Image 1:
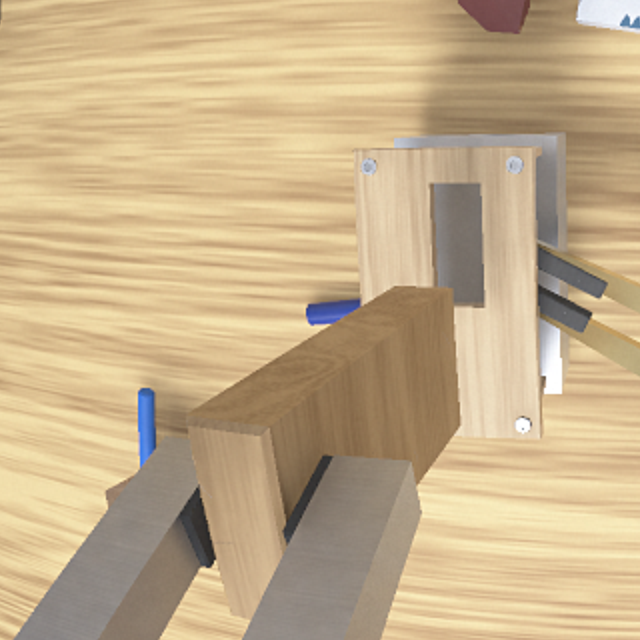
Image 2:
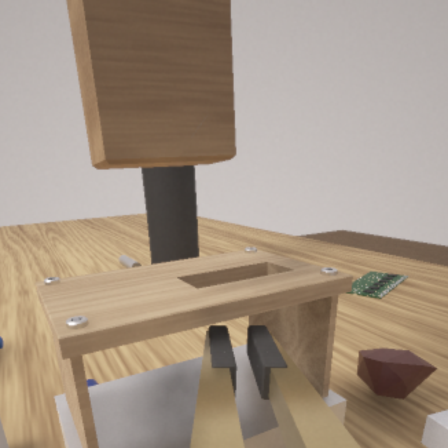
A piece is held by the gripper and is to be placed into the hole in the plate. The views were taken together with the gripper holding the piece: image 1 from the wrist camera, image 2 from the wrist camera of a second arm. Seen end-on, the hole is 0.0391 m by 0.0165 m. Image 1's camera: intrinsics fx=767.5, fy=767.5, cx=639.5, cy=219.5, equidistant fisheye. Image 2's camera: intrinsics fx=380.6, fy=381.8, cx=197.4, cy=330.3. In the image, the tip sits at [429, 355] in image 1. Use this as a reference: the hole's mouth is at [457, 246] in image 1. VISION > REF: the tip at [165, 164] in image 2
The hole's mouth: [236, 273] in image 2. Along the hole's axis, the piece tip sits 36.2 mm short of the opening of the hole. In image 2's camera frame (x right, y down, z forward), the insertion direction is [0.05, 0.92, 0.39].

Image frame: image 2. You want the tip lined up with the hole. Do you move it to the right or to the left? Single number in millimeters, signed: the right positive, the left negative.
21.4

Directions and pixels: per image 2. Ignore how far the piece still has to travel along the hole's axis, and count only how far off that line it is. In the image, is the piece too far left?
Yes

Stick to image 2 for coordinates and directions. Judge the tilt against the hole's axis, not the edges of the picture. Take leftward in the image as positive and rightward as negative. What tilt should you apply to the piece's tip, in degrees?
2°

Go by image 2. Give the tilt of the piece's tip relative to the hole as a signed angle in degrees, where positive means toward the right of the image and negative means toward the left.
+2°

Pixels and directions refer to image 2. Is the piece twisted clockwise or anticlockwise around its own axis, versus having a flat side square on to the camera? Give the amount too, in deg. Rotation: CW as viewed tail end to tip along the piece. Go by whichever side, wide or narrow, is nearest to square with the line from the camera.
Anticlockwise, 22 degrees

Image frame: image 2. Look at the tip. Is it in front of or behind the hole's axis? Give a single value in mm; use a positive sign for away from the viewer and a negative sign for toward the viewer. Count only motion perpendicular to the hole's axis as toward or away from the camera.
-10.7

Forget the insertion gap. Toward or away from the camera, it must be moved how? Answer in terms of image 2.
Away from the camera

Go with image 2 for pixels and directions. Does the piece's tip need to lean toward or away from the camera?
It needs to lean away from the camera.

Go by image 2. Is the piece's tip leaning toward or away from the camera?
It's leaning toward the camera.
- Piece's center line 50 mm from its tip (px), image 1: [355, 425]
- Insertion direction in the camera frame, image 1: [0.00, -0.14, 0.99]
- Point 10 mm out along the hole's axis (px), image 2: [236, 245]
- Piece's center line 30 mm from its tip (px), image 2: [153, 41]
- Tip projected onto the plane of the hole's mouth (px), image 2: [173, 284]
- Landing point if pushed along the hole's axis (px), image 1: [459, 320]
